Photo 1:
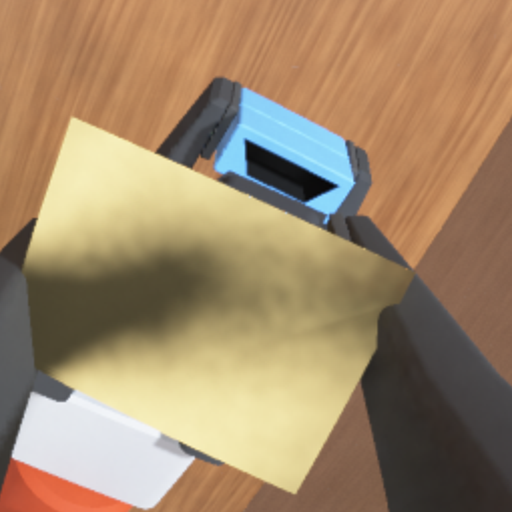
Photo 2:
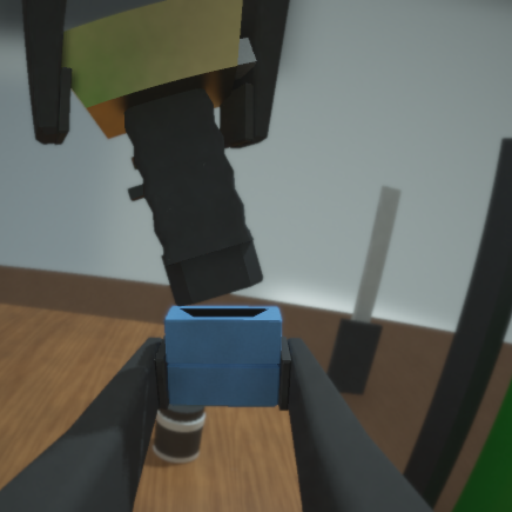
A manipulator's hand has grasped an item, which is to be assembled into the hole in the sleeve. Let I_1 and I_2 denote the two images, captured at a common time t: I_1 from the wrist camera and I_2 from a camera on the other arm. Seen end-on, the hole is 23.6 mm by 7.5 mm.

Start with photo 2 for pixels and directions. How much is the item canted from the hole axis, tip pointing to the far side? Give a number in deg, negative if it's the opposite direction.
-10
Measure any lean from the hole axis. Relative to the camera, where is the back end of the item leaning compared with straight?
Away from the camera
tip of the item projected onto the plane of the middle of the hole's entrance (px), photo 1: (272, 193)
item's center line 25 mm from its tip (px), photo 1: (249, 235)
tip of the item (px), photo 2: (221, 294)
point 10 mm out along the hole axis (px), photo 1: (285, 197)
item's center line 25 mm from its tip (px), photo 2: (191, 193)
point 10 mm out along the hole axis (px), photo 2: (223, 273)
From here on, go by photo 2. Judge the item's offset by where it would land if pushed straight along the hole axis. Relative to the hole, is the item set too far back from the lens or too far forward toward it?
Too far forward toward the lens, 4.9 mm.
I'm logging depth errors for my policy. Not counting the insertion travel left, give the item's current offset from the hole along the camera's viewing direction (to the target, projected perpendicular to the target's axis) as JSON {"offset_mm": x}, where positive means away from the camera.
{"offset_mm": -4.9}
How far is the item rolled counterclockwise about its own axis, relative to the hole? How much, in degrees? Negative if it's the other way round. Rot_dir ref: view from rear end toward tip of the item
7
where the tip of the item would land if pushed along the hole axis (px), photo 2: (221, 318)
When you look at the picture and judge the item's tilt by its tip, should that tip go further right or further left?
The tip should go further left.
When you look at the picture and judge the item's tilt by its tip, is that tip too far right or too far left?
The tip is too far right.
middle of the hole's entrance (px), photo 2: (223, 312)
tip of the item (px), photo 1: (272, 206)
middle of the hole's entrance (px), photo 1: (284, 175)
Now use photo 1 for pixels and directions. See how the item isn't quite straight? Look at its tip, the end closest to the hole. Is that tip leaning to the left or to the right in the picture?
Right
